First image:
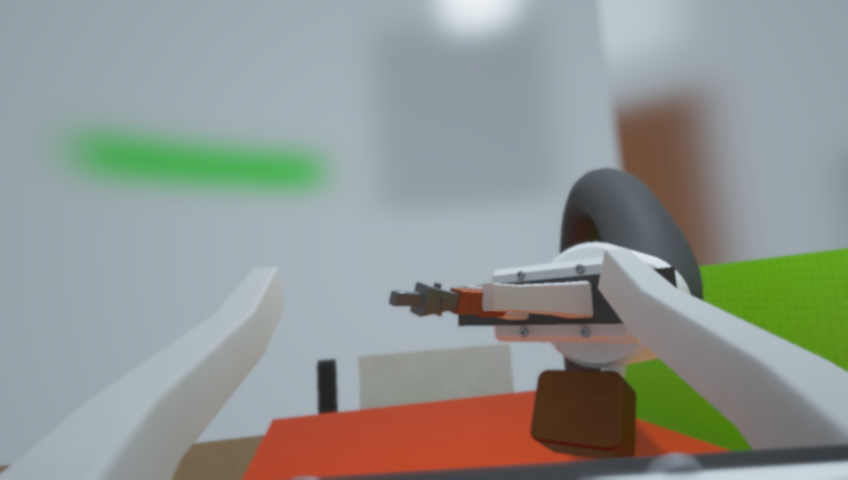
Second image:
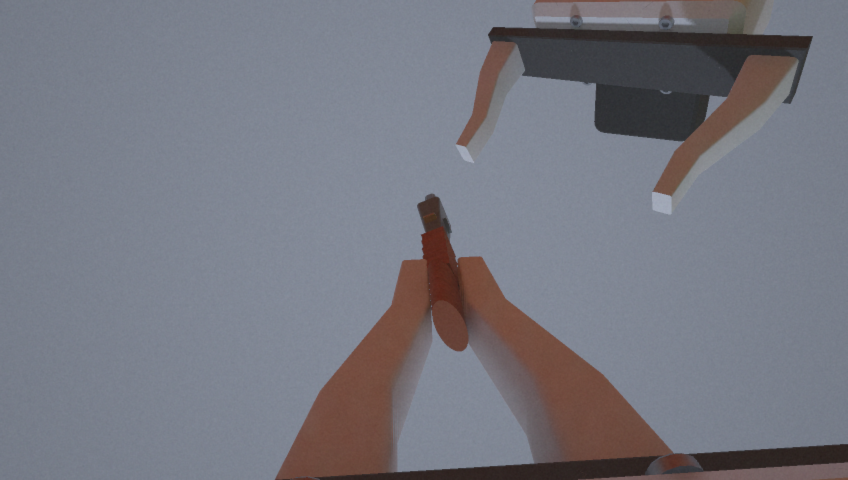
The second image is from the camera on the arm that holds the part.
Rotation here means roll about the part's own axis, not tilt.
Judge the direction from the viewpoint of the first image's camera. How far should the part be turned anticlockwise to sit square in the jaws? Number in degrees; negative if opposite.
+20
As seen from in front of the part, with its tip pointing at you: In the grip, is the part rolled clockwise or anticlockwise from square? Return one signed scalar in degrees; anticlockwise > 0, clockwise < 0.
-20
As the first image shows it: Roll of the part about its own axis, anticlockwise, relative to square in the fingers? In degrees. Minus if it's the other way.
-20
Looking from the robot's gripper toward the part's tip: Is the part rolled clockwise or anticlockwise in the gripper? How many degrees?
anticlockwise, 20 degrees
